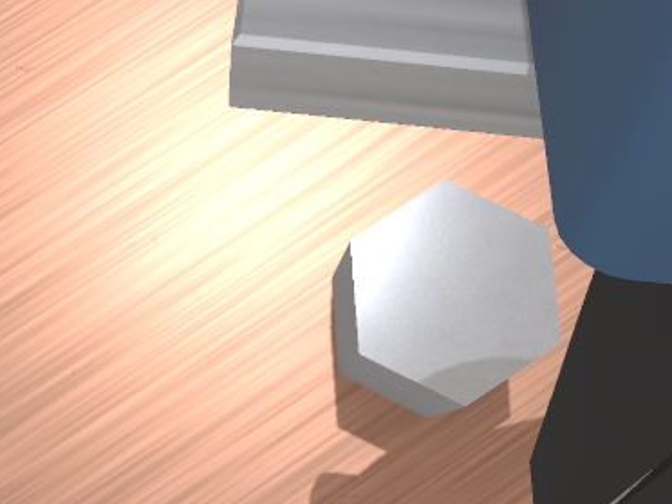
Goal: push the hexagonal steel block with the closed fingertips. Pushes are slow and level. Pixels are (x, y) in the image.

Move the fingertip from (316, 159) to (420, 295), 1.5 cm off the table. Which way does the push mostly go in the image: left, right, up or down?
down

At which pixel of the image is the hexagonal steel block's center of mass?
(435, 307)

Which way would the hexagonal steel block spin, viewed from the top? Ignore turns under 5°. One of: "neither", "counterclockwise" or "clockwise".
neither
